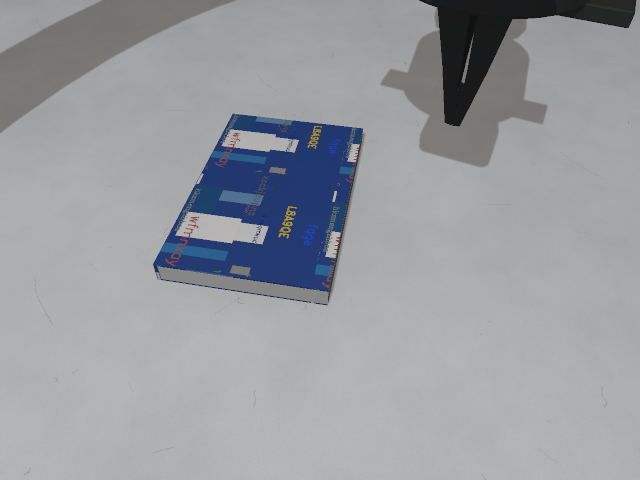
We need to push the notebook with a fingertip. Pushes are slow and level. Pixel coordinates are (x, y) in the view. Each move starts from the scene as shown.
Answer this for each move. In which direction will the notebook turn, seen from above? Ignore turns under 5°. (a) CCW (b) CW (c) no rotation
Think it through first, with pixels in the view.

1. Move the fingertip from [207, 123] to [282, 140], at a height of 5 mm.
Center of mass: [272, 194]
Looking along the push, its line passes 51 mm left of the center of mass.
Pushing on the left turns it clockwise.
Answer: b

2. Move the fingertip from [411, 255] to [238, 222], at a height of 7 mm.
Center of mass: [272, 194]
Looking along the push, its line passes 27 mm left of the center of mass.
Pushing on the left turns it clockwise.
Answer: b

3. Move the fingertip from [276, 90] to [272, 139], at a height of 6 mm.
Center of mass: [272, 194]
Looking along the push, its line passes 2 mm right of the center of mass.
That leaves almost no lever to turn it.
Answer: c

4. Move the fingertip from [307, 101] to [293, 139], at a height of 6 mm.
Center of mass: [272, 194]
The line of the push goes through the center of mass.
That leaves almost no lever to turn it.
Answer: c

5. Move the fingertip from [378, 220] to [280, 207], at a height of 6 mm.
Center of mass: [272, 194]
Looking along the push, its line passes 9 mm left of the center of mass.
Pushing on the left turns it clockwise.
Answer: b
